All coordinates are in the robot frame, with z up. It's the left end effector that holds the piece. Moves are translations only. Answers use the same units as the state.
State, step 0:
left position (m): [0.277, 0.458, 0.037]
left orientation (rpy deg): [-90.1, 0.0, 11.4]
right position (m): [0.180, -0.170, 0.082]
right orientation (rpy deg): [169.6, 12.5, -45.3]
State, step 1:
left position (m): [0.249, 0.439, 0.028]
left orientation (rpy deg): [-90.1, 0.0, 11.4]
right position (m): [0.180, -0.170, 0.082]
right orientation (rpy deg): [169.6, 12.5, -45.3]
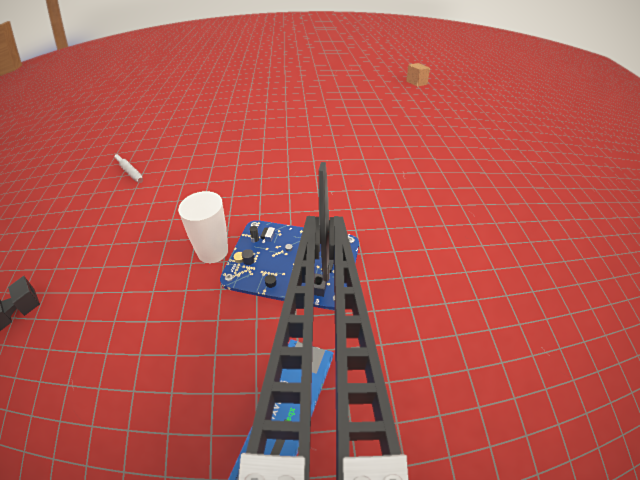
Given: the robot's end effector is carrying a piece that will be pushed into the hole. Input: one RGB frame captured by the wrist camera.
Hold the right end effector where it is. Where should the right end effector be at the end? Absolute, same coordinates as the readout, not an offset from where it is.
[0.180, -0.170, 0.082]

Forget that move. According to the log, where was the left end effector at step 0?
[0.277, 0.458, 0.037]

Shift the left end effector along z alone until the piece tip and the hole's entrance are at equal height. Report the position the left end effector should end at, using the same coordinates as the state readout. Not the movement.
[0.249, 0.439, 0.022]
